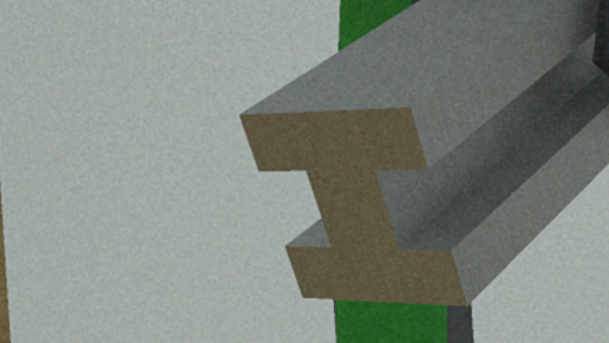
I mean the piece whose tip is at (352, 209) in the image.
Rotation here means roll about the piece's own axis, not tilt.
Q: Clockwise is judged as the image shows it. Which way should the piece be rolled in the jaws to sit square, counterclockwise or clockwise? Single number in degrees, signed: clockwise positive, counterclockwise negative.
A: -6

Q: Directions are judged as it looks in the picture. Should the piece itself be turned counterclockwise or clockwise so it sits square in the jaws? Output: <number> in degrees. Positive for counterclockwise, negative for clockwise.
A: +6

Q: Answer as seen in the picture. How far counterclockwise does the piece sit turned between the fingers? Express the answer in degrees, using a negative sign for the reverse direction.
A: -6
